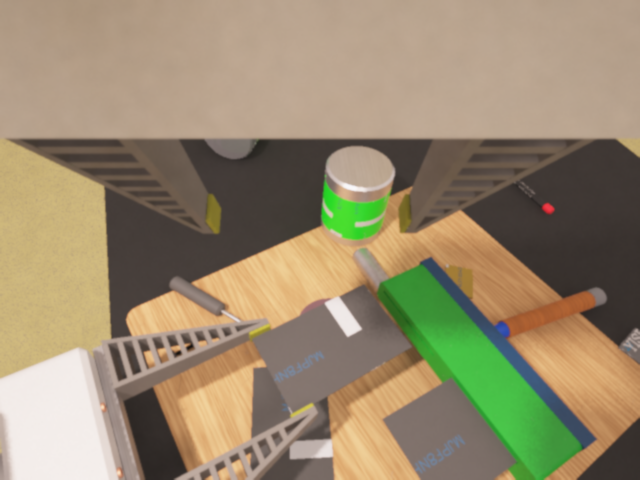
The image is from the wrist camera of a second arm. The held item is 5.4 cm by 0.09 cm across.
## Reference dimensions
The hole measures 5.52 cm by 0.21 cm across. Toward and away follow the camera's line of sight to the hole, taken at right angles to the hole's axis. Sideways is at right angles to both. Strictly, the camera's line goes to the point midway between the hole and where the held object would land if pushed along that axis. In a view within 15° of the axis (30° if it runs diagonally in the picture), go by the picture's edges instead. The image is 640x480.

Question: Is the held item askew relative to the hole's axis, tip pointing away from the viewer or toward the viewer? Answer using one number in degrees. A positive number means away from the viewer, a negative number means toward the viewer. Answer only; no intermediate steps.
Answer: 0.0

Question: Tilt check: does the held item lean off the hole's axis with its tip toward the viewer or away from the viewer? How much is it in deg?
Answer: 0.0°

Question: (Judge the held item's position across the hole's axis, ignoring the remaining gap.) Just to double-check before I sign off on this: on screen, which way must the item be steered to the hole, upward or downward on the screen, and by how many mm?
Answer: Downward, 11 mm

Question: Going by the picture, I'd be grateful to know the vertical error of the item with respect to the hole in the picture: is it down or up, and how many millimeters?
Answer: Up, 11 mm

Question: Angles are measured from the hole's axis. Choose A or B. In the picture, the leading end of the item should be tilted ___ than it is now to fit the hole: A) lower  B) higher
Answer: A

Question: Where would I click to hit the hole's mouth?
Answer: (407, 321)

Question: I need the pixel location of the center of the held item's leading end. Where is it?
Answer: (386, 314)

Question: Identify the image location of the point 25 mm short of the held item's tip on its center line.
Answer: (356, 330)

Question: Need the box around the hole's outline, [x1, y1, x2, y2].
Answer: [383, 290, 433, 356]

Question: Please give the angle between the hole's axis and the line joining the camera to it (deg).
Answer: 62.8

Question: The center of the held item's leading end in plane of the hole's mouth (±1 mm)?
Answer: No

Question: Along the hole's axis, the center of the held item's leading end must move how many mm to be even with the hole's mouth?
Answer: 10 mm

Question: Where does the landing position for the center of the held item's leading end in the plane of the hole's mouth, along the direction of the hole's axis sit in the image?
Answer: (399, 307)

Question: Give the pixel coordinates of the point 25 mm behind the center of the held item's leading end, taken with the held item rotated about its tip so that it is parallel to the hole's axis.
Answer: (355, 329)
